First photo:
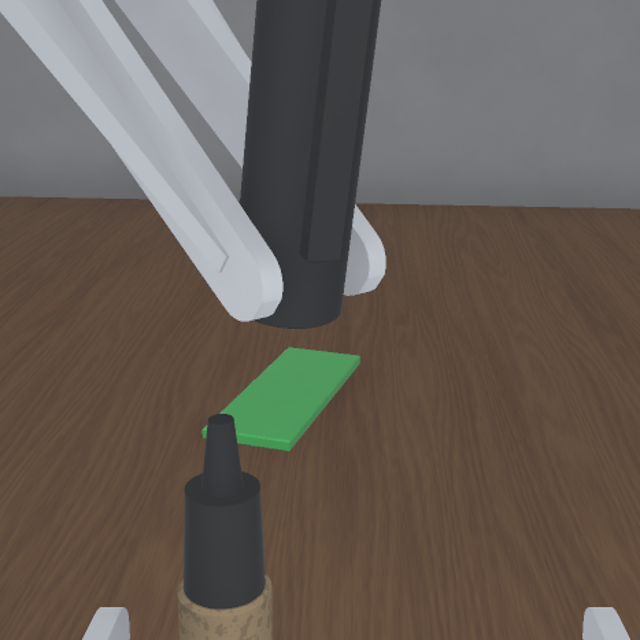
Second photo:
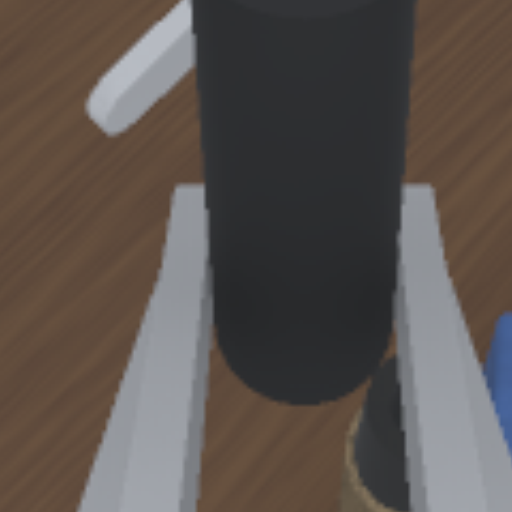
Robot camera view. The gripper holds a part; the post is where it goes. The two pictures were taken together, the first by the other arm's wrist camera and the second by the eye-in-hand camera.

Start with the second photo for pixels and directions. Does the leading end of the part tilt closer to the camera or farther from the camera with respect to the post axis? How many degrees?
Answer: closer, 8°
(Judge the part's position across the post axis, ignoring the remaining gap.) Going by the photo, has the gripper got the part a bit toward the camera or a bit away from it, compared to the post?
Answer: A bit toward the camera, 1.8 mm.
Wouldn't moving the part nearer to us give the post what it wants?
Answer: No
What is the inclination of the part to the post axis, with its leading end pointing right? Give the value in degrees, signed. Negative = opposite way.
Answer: +2
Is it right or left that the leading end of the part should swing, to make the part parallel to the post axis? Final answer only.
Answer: left
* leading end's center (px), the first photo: (286, 306)
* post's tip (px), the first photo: (221, 419)
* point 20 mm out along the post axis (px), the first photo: (217, 275)
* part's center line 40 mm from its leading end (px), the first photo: (318, 8)
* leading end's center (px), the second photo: (303, 317)
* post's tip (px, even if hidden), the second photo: (427, 370)
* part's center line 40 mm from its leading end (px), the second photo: (303, 24)
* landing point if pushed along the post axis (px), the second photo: (301, 370)
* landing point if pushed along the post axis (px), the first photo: (286, 396)
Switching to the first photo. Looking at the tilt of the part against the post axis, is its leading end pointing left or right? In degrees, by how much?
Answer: left, 5°
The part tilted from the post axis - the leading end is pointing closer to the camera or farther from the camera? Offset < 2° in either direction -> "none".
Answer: farther
